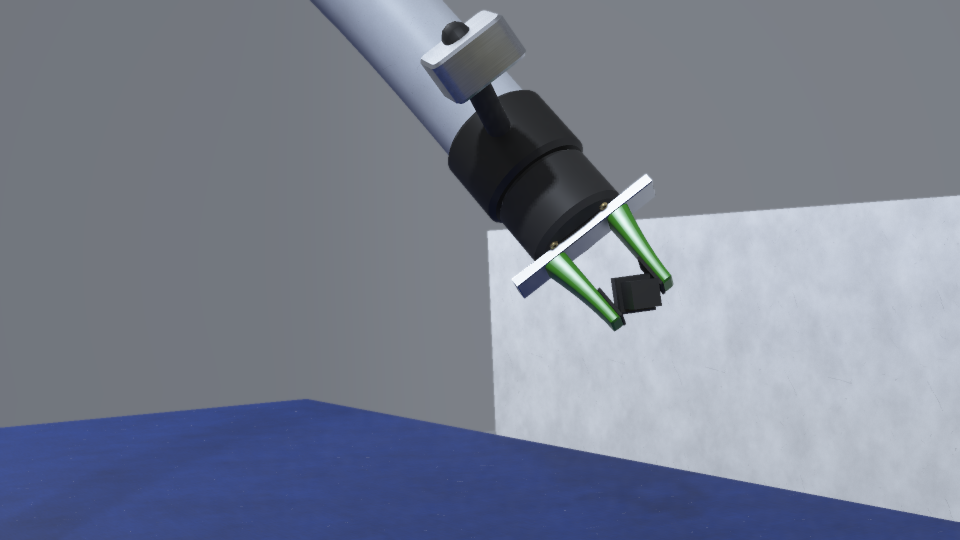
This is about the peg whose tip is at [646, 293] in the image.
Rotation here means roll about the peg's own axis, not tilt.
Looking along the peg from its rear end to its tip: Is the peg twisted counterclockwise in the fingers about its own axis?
yes
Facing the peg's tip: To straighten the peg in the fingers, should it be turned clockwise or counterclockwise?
counterclockwise
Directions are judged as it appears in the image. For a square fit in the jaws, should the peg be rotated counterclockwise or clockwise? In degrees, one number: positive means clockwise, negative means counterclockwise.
-30.3
